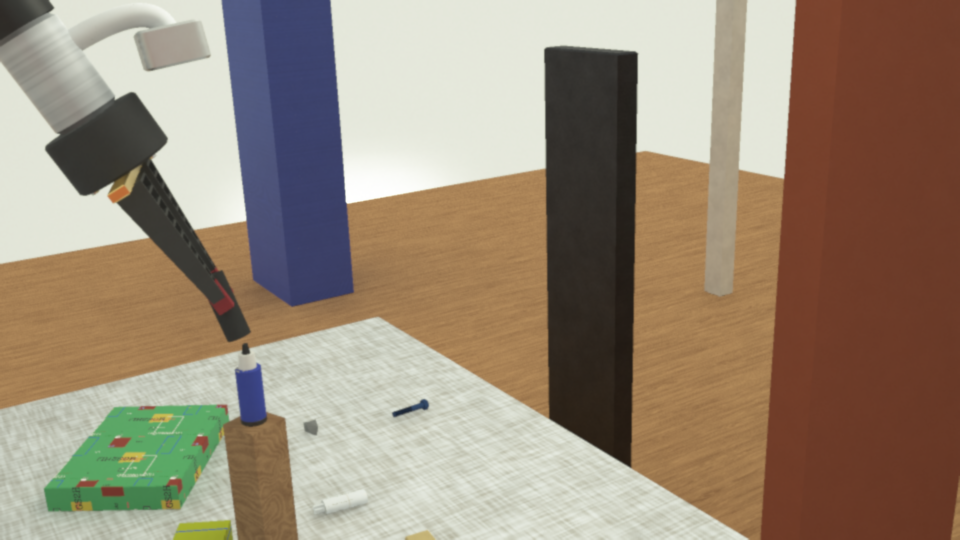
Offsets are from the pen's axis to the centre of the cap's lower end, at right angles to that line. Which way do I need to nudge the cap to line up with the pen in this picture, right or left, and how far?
Right, 3.0 mm
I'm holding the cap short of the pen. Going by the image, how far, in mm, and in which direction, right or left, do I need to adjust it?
3.0 mm, right
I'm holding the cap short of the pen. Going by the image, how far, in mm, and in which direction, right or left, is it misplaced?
3.0 mm, left
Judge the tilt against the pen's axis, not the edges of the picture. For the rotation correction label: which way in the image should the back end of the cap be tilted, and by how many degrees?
Right, 17°
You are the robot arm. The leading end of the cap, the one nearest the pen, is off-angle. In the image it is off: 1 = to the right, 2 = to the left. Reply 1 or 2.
1
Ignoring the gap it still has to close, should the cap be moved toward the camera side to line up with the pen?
No
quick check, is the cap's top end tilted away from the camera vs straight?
yes
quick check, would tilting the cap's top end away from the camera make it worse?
yes
